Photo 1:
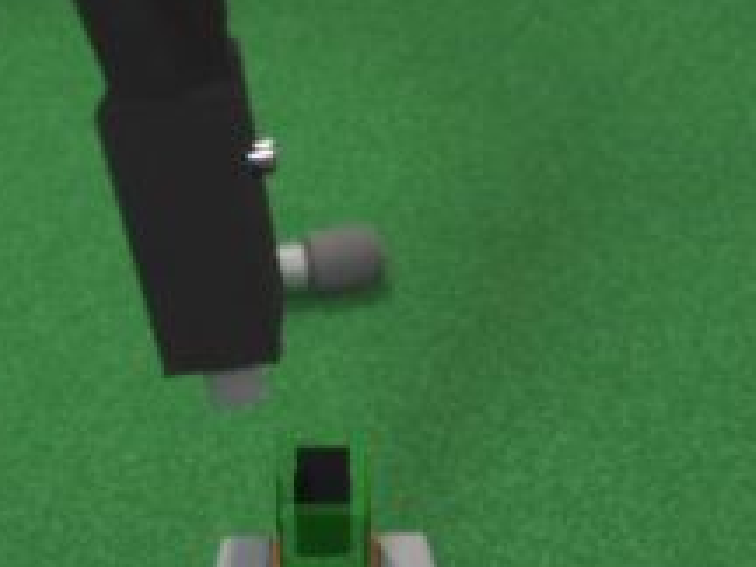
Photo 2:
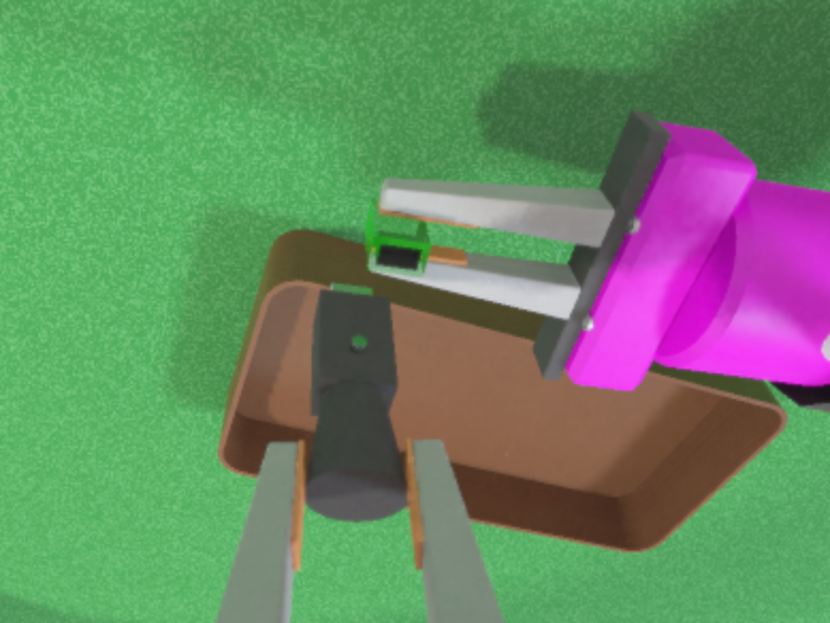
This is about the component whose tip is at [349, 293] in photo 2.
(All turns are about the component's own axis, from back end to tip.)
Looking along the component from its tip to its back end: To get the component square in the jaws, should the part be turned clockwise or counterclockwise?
clockwise
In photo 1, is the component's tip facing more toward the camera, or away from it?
away
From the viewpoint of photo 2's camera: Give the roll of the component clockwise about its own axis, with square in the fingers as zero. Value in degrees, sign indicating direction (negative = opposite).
12
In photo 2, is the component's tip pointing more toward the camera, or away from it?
away
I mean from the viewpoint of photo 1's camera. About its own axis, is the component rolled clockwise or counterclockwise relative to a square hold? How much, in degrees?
clockwise, 12 degrees
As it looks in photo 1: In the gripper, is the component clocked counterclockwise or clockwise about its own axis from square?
clockwise
